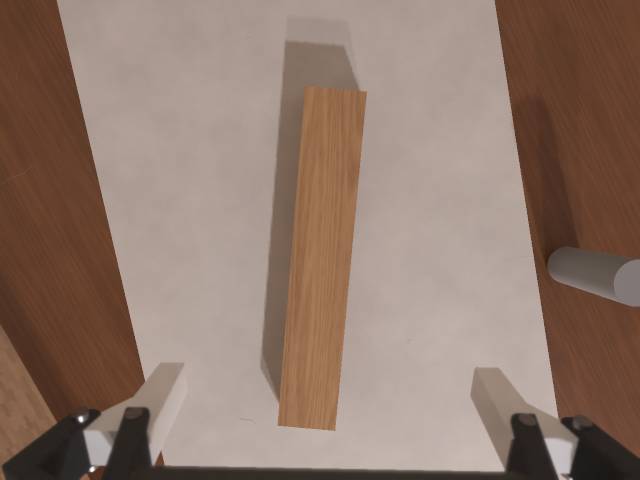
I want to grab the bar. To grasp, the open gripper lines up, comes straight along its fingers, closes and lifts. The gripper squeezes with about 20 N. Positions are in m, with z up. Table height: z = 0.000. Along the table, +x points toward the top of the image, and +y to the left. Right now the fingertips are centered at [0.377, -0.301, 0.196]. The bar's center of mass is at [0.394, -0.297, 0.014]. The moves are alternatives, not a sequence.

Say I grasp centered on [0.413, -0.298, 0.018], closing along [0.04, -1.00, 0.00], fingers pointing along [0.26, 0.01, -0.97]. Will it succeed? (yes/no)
yes

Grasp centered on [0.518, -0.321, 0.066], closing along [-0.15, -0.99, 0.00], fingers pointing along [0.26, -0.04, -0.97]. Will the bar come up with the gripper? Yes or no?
No

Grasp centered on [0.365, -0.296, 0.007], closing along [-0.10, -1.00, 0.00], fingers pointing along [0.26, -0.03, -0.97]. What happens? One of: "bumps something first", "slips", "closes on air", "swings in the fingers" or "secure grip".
secure grip

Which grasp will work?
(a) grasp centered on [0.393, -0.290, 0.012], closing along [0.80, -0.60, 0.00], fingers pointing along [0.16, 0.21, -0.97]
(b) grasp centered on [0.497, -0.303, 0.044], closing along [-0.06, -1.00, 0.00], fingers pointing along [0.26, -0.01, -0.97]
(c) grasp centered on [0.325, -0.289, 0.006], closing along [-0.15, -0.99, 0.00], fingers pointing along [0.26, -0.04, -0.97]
(c)

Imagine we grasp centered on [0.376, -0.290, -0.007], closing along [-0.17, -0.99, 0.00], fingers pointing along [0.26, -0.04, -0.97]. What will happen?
A finger hits the table on the way in.

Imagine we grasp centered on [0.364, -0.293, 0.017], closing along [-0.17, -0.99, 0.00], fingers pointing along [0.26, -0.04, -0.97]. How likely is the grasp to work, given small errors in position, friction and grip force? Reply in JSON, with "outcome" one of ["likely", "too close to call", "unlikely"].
{"outcome": "likely"}

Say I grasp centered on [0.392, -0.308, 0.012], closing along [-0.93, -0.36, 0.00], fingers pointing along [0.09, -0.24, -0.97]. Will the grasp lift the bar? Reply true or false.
false
